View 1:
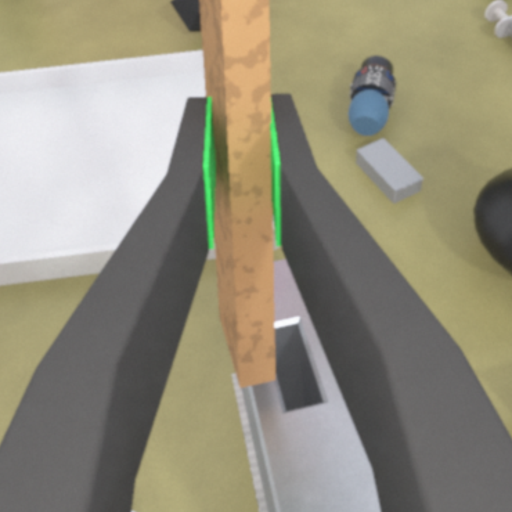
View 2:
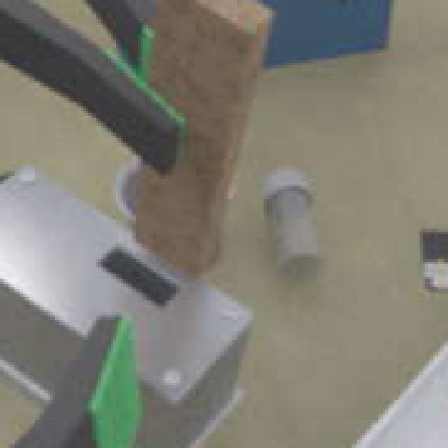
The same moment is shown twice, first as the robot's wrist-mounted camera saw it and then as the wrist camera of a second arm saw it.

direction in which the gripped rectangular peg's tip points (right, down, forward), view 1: [0.03, 0.91, 0.42]
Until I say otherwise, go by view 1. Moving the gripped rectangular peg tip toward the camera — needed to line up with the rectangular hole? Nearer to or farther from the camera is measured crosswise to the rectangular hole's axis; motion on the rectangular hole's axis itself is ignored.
yes
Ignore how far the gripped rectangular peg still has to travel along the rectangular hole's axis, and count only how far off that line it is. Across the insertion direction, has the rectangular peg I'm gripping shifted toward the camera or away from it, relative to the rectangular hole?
It has shifted away from the camera.
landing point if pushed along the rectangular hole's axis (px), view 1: (247, 359)
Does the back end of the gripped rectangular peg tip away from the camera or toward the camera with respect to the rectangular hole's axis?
away
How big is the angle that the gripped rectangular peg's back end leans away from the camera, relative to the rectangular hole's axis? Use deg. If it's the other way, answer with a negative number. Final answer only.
6
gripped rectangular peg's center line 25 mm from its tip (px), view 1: (242, 268)
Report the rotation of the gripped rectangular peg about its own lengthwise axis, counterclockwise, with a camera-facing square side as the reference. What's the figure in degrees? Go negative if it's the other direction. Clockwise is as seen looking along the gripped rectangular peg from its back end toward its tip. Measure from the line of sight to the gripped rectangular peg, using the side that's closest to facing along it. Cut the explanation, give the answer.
12
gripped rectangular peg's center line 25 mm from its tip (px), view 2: (180, 206)
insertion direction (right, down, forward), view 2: [-0.19, 0.57, 0.80]
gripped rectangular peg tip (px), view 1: (245, 346)
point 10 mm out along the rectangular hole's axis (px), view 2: (141, 255)
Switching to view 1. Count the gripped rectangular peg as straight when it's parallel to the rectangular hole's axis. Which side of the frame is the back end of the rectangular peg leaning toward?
Right
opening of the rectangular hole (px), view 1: (291, 361)
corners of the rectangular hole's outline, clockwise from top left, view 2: (99, 263), (119, 245), (181, 287), (161, 306)
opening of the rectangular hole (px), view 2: (140, 275)
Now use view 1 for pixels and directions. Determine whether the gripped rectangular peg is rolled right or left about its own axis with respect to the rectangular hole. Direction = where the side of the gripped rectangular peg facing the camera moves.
right
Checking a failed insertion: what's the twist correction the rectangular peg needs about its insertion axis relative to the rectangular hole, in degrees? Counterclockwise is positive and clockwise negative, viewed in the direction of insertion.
-3°
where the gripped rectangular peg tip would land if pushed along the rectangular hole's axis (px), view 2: (171, 260)
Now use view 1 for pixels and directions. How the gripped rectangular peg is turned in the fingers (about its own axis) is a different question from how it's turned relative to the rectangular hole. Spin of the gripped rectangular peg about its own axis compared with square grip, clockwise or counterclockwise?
counterclockwise
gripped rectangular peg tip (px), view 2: (172, 251)
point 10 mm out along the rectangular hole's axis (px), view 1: (289, 335)
